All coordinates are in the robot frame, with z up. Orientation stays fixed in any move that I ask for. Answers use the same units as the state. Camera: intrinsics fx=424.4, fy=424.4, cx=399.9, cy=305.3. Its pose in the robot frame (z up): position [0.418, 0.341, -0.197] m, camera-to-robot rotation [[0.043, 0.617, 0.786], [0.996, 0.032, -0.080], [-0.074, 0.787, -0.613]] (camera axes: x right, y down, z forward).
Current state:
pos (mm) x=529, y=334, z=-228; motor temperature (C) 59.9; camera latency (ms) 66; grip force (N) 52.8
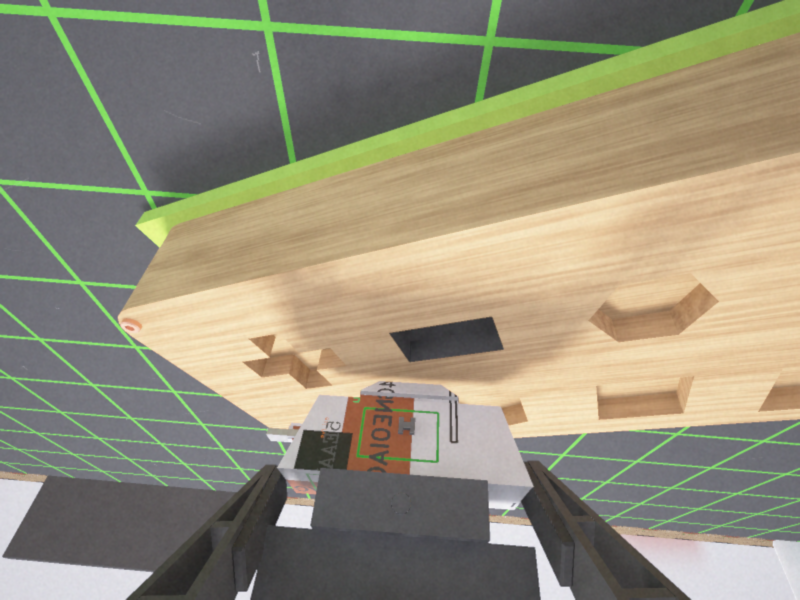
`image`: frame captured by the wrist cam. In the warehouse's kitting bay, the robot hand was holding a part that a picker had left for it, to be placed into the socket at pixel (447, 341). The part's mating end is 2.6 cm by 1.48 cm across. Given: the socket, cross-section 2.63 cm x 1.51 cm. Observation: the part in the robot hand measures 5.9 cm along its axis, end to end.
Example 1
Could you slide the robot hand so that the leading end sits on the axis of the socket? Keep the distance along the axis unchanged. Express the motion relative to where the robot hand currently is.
x=-18, y=10, z=0
